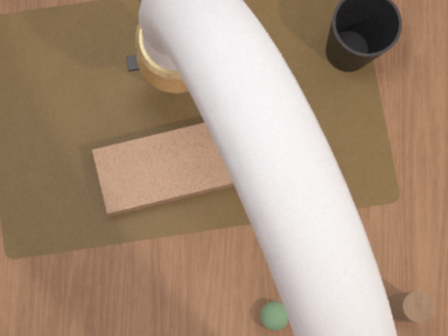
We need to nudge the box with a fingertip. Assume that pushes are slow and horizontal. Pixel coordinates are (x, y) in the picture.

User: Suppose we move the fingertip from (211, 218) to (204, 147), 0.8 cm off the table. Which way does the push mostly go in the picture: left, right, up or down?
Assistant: up

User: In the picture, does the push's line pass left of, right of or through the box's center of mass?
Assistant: Right of it

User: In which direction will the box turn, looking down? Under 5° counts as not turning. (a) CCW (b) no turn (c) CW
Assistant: a
